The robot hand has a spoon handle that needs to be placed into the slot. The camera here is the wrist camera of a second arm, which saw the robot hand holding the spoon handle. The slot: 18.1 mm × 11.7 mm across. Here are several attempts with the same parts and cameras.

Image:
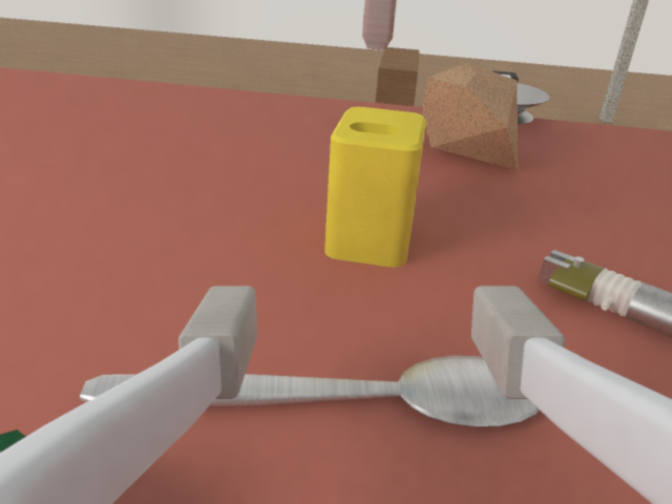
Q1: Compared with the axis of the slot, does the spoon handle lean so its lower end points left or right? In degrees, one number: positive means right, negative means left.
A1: 0

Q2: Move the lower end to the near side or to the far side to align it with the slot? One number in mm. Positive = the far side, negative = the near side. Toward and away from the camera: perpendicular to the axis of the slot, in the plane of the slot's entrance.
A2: 0.0

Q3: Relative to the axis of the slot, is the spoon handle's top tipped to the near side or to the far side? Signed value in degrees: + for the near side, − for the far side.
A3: 0
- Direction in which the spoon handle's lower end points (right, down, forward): [-0.06, 0.86, 0.50]
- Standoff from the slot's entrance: 28.0 mm

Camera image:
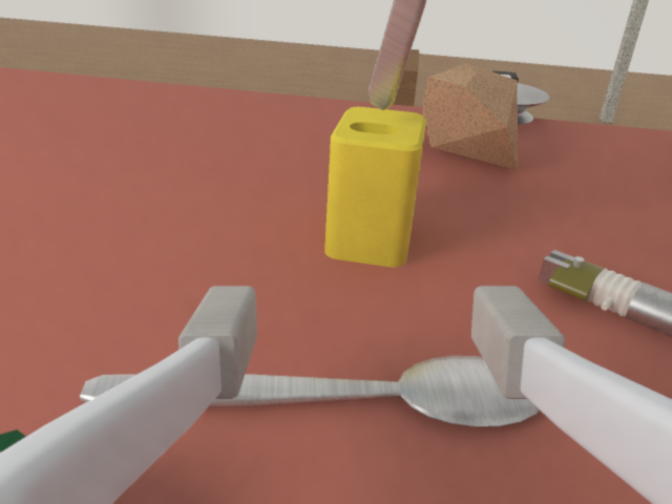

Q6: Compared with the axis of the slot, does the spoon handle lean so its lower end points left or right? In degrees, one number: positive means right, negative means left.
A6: -9

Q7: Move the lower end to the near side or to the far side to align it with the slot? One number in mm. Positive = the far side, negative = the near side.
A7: -5.4

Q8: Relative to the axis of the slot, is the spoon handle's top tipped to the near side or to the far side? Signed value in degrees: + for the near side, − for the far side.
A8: 22
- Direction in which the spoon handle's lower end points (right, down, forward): [-0.18, 0.58, 0.79]
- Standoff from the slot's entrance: 6.9 mm

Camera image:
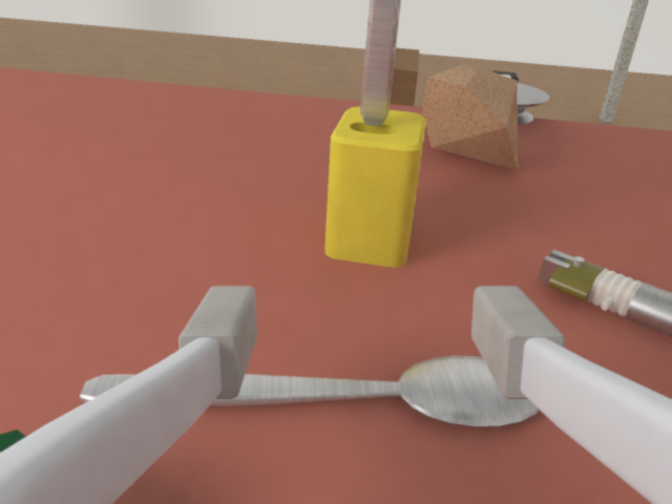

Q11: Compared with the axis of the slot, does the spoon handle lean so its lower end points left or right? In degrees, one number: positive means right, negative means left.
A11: 0

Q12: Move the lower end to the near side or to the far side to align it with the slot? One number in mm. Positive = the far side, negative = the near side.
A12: -3.6

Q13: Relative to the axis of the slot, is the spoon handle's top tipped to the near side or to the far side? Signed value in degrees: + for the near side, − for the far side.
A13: 0
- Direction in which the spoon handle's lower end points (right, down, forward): [-0.06, 0.86, 0.51]
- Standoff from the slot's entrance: 0.2 mm

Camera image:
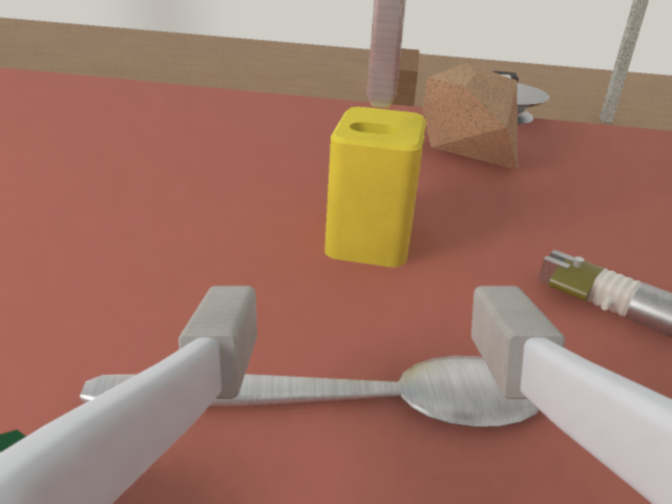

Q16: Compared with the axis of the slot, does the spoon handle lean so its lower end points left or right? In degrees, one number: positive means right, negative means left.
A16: 0

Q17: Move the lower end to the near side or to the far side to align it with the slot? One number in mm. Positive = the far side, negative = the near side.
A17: 0.9

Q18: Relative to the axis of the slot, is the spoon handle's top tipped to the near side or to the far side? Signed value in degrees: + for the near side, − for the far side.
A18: 0
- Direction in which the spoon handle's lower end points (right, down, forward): [-0.05, 0.86, 0.51]
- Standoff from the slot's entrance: 8.6 mm

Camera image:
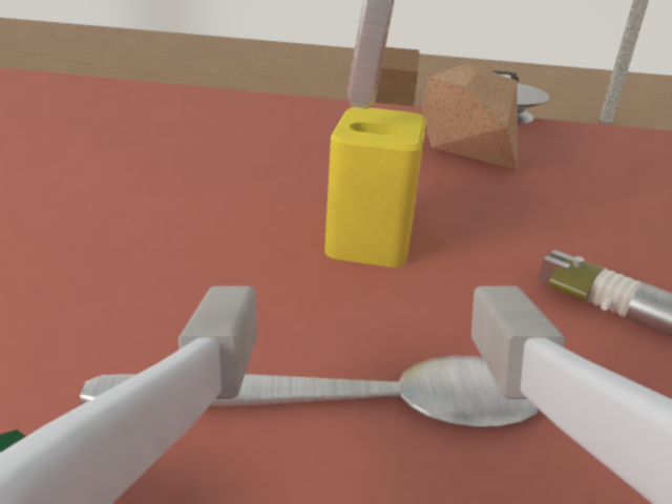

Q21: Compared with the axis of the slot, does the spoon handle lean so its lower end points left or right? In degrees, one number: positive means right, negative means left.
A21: -6

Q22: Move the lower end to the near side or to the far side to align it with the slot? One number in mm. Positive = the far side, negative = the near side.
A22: -1.1

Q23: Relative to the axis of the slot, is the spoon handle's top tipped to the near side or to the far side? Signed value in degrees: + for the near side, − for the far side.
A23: -5
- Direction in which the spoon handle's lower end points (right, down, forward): [-0.16, 0.89, 0.43]
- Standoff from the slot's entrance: 7.1 mm

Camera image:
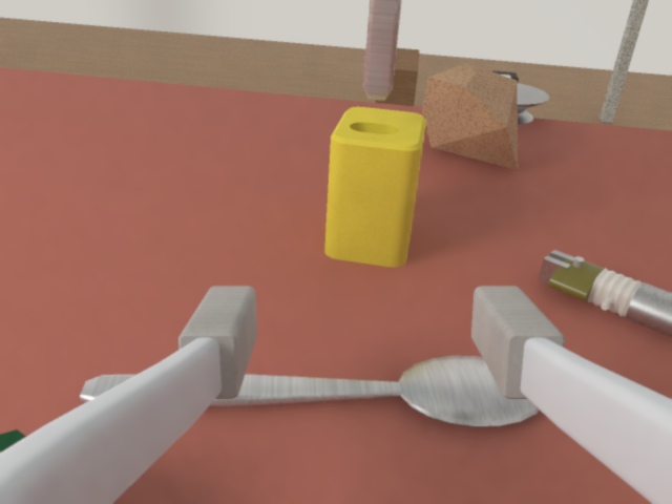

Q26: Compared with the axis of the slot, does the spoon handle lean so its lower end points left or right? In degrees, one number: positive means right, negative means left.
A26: 0

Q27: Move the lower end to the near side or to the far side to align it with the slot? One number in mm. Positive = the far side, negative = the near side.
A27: 0.0

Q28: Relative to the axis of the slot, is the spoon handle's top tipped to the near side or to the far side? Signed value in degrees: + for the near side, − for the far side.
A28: 0
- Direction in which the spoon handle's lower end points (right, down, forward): [-0.06, 0.86, 0.50]
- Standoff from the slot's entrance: 10.8 mm

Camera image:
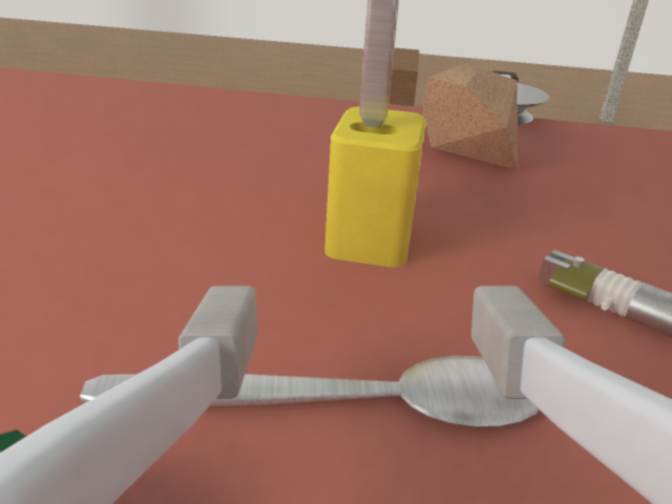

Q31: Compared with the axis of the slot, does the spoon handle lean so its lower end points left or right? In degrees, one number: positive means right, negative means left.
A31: 0

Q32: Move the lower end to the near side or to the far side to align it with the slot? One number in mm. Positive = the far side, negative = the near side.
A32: -2.1

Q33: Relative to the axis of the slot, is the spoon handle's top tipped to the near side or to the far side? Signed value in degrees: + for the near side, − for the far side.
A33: 0
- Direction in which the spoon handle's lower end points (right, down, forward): [-0.05, 0.86, 0.50]
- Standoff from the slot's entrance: 0.2 mm

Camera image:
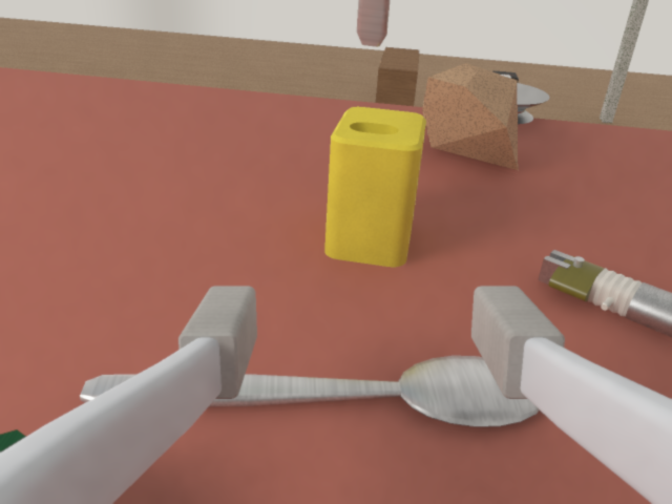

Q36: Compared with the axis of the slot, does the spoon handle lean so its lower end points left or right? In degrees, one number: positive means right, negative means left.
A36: 0

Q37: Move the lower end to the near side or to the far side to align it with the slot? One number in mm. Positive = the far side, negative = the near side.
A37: -0.9

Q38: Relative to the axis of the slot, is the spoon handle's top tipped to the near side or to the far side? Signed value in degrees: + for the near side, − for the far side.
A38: 6
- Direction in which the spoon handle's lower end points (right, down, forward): [-0.04, 0.81, 0.59]
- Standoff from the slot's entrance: 28.9 mm
